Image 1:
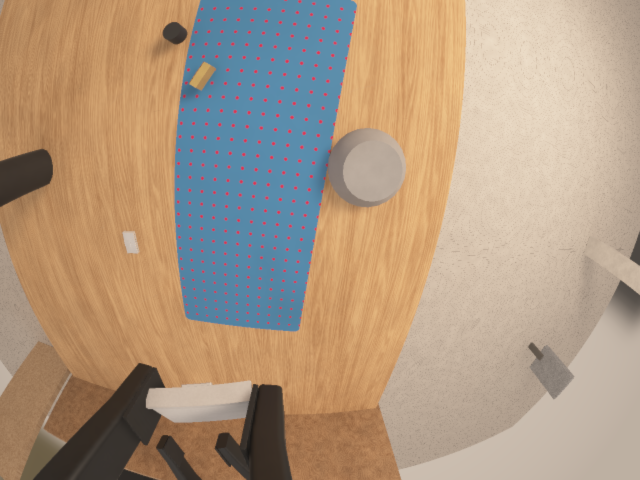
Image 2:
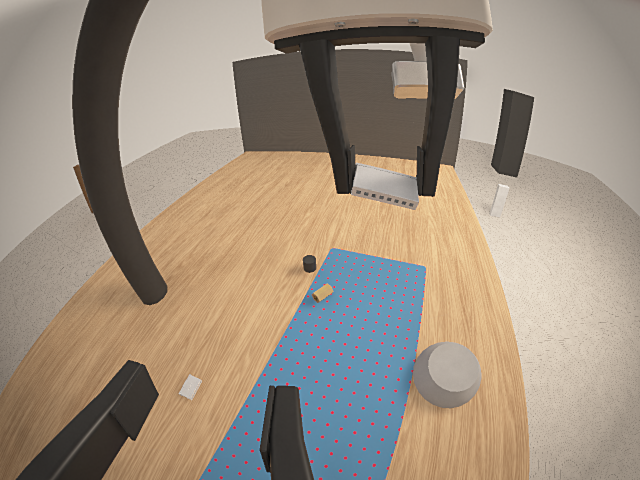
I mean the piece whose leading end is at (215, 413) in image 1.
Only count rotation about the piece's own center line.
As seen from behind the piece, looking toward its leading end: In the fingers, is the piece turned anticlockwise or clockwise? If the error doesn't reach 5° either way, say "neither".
Anticlockwise
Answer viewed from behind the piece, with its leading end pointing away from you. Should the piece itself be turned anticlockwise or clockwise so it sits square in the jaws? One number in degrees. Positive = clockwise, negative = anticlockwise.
15
